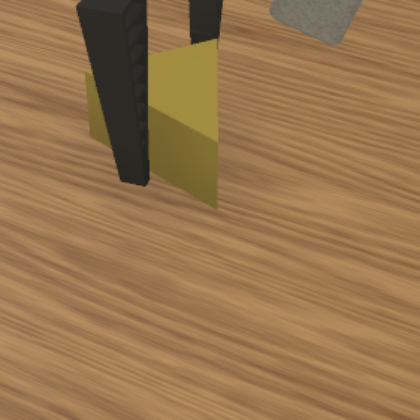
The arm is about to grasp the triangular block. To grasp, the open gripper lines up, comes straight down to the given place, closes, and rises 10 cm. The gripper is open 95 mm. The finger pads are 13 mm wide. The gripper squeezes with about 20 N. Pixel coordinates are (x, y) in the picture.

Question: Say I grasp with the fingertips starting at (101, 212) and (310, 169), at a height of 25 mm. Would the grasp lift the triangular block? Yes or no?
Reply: No
